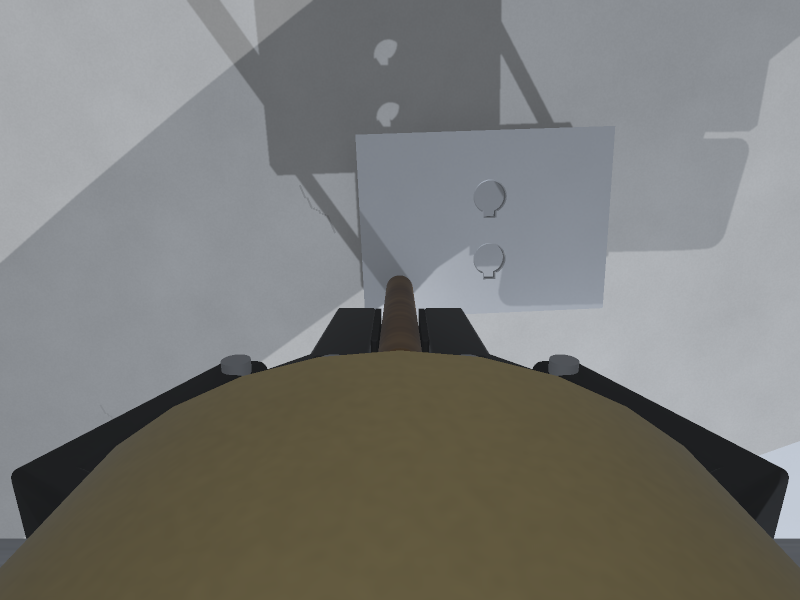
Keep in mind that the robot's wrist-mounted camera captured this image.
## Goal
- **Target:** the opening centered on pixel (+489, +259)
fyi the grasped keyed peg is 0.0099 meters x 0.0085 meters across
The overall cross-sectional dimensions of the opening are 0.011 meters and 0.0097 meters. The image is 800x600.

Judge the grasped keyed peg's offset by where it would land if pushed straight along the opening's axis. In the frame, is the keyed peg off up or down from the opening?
down
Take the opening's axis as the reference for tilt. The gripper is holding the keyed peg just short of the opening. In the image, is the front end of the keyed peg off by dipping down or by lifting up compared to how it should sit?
down
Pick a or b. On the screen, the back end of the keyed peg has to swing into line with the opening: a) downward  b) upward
a
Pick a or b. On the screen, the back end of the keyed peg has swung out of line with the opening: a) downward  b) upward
b
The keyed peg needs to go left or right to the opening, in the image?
Right
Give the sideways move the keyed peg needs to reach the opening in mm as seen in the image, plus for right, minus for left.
+28.6 mm
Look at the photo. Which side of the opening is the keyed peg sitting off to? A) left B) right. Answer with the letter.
A
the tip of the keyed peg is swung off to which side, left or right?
right
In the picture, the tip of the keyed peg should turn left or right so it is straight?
left
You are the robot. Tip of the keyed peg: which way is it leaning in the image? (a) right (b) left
a
